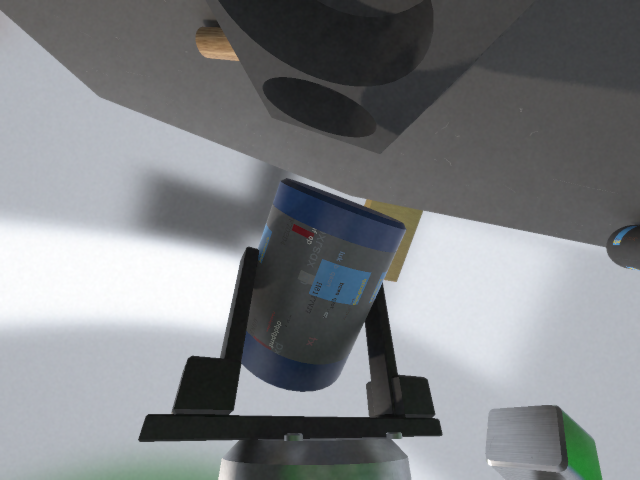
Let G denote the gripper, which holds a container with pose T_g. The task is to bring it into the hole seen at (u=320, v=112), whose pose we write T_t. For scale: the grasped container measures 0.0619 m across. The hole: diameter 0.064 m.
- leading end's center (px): (344, 200)
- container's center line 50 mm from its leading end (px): (308, 292)
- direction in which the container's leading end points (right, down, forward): [0.35, -0.91, -0.21]
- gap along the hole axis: 42.2 mm
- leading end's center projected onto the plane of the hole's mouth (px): (374, 110)
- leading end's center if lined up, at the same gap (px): (296, 187)

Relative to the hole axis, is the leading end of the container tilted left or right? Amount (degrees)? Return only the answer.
right, 2°

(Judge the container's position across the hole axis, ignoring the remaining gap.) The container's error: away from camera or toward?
Toward the camera.

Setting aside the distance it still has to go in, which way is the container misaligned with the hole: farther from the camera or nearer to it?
Nearer

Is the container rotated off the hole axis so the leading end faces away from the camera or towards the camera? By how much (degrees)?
towards, 6°

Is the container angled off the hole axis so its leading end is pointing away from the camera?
no
